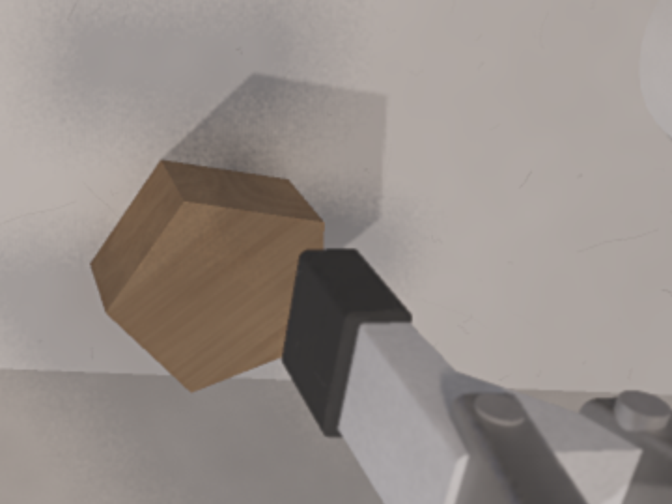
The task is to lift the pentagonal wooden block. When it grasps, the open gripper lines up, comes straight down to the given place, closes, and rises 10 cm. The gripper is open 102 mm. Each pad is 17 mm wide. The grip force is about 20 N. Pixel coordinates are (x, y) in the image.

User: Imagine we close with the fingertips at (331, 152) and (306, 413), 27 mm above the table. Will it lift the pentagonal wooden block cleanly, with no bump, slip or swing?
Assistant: Yes.
